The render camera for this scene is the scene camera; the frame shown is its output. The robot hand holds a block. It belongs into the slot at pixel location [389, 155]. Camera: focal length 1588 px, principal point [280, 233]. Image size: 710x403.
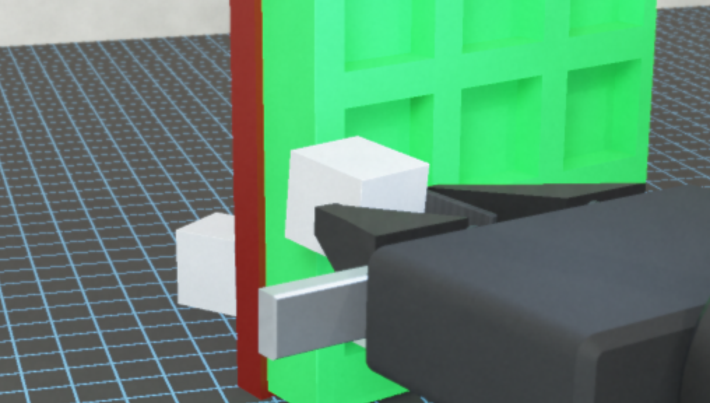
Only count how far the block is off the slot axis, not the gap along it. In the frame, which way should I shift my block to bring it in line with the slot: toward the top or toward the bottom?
top
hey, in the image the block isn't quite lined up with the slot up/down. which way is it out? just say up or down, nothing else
down
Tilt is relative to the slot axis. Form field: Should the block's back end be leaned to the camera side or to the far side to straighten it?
The back end should be leaned 9° to the camera side.
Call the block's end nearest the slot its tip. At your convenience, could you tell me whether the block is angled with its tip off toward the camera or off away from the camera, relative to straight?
Toward
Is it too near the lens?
Yes
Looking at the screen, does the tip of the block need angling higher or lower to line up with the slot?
Lower
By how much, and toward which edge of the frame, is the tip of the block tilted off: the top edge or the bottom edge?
2° toward the top edge
